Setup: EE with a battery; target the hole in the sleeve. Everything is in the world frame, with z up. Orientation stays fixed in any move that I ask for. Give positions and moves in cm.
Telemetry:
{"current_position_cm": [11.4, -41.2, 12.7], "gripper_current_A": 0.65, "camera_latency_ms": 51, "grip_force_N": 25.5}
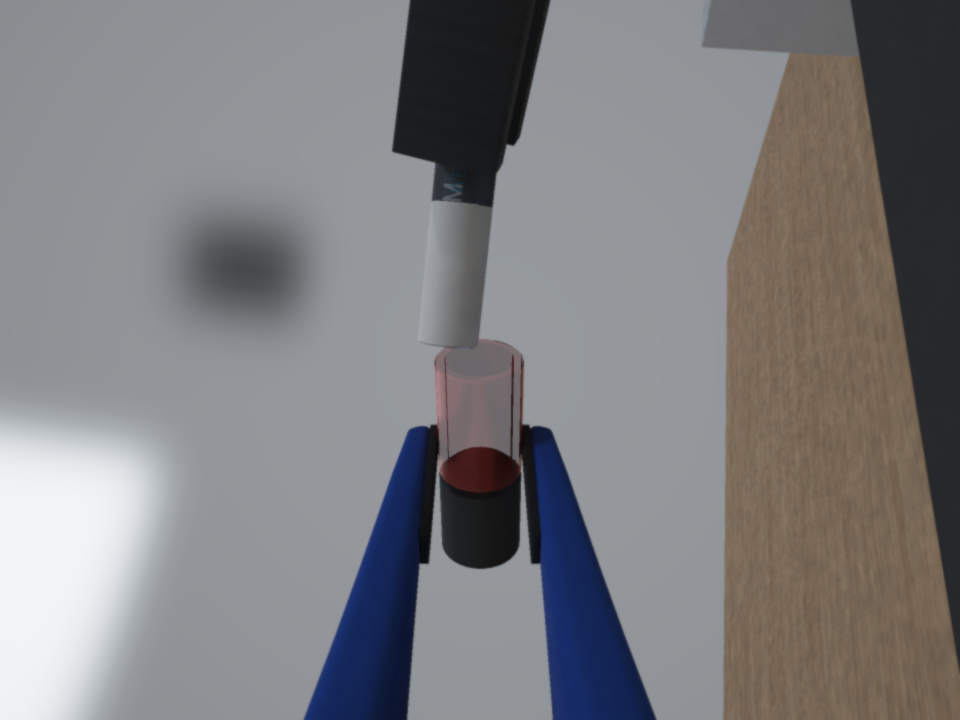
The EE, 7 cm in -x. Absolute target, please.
[4.4, -41.2, 12.7]
